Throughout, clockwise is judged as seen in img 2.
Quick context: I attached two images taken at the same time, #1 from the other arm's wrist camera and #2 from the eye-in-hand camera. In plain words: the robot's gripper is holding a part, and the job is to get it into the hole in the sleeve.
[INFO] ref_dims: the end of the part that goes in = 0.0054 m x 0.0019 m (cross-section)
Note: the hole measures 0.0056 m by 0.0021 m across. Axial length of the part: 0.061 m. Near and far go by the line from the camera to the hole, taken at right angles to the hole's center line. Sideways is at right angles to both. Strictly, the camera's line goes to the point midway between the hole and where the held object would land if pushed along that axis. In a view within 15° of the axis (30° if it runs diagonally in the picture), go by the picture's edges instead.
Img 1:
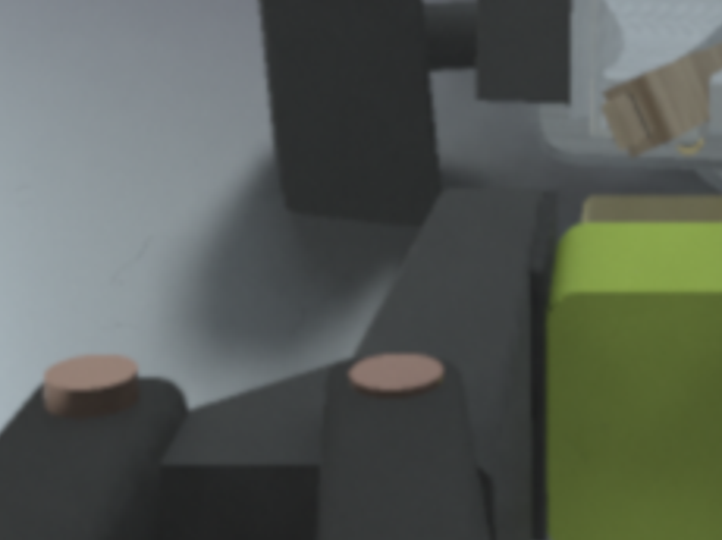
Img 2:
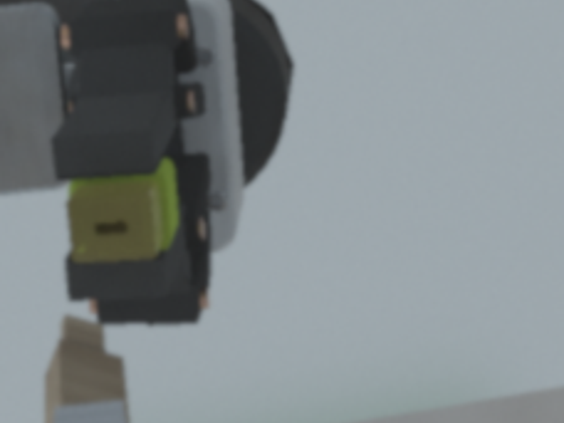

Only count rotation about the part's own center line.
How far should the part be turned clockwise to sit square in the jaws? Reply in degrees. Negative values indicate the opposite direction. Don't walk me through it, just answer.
-25.6
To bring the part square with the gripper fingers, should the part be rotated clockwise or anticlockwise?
Anticlockwise
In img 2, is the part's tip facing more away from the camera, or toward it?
Away
